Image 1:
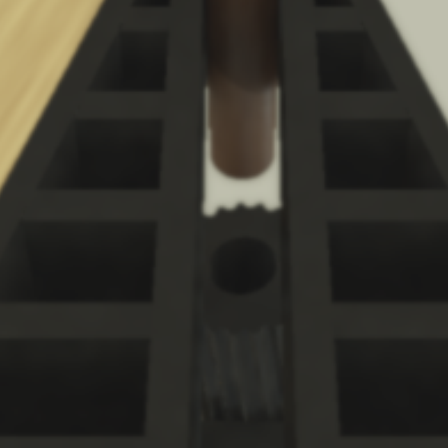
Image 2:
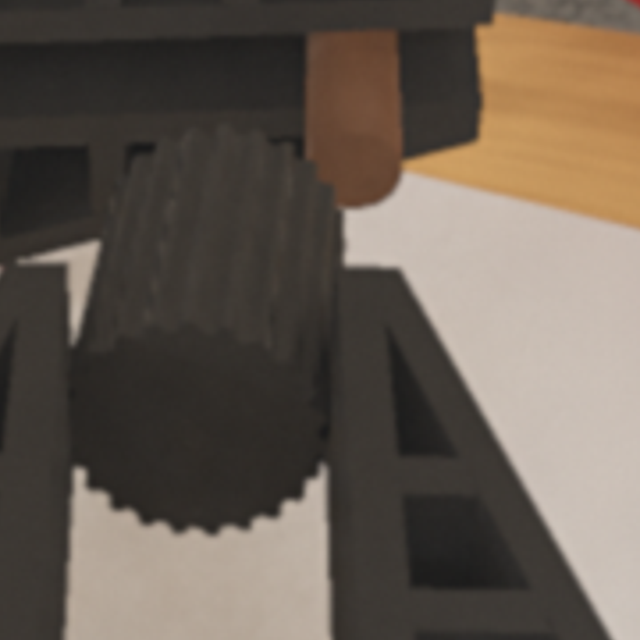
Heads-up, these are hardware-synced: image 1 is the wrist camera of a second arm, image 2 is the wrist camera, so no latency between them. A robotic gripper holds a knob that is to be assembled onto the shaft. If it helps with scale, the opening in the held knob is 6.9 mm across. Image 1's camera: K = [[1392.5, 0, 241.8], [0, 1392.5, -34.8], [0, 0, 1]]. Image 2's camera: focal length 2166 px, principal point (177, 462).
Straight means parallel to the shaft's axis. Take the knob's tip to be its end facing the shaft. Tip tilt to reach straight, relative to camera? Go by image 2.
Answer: 6° toward the camera.
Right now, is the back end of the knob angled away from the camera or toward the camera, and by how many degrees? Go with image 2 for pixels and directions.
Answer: Toward the camera, 6 degrees
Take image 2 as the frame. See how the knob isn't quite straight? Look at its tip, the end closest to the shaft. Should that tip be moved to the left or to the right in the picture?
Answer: Left
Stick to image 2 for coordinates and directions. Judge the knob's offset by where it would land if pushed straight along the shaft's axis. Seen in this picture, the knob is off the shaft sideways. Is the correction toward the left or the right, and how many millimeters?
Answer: Toward the right, 8.6 mm
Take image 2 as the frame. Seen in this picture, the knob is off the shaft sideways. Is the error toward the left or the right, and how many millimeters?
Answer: Toward the left, 8.6 mm
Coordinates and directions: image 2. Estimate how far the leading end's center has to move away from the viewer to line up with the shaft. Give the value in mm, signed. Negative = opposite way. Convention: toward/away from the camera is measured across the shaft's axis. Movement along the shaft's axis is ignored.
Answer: 0.3
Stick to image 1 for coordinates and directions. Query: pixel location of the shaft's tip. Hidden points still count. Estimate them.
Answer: (242, 153)
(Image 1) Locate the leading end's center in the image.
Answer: (242, 265)
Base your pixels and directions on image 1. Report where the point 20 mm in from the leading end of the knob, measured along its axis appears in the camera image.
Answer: (261, 374)
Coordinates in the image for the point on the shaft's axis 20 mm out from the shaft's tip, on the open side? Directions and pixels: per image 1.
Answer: (242, 262)
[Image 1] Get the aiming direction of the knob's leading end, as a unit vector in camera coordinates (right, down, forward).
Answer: [-0.10, -0.74, -0.66]
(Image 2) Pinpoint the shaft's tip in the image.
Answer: (354, 171)
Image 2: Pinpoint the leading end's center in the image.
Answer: (226, 230)
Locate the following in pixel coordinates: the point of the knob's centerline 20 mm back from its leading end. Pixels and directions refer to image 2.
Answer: (196, 412)
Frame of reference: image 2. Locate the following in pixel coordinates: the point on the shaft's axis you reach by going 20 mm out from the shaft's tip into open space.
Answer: (359, 368)
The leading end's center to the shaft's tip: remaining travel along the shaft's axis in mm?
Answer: 6.8 mm
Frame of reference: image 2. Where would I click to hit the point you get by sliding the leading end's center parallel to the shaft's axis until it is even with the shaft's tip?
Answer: (229, 167)
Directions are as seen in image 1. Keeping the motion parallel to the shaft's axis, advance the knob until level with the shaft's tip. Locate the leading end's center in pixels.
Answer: (242, 226)
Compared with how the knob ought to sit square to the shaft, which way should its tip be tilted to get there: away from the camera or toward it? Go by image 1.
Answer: Toward it
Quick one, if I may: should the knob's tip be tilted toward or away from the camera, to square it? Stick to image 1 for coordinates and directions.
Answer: Toward
